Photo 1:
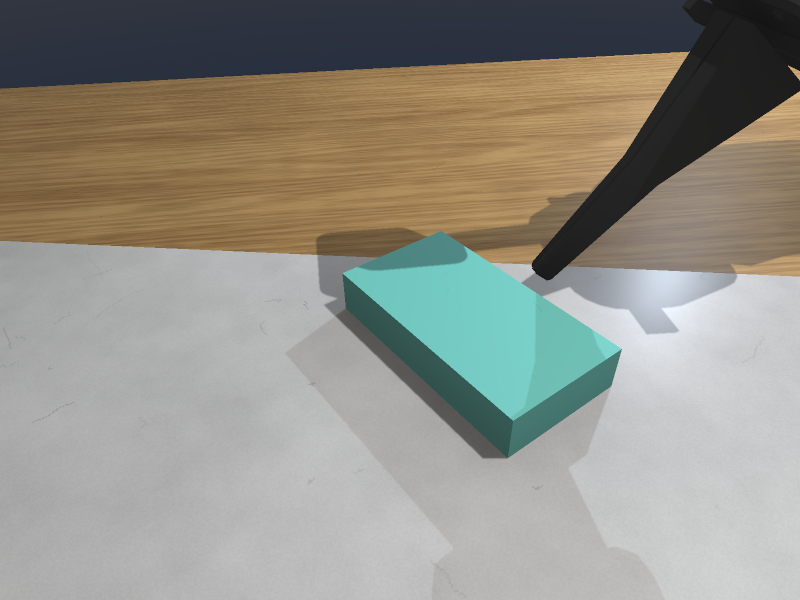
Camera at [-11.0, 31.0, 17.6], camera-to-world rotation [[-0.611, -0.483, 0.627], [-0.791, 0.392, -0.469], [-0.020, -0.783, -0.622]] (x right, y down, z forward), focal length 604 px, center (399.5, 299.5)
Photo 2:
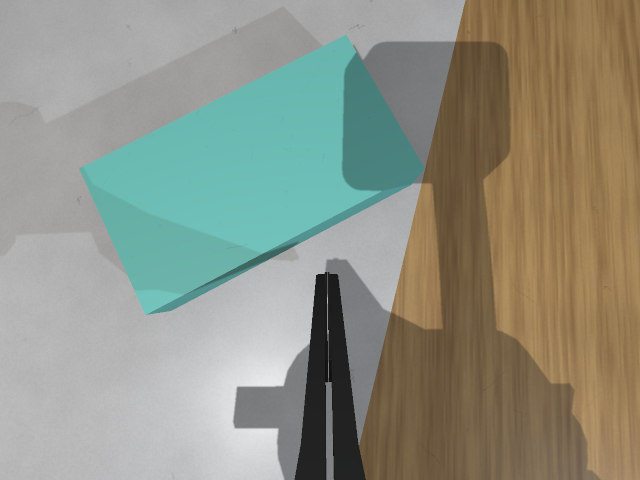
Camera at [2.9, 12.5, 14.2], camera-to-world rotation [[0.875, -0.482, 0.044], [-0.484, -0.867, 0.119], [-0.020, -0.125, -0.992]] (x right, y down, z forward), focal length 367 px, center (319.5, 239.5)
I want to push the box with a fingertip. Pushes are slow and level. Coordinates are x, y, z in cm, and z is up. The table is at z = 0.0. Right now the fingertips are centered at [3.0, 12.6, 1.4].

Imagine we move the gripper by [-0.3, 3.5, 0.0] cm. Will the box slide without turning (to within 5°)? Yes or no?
Yes

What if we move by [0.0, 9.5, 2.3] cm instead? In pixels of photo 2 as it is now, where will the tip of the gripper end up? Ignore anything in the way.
[180, 16]
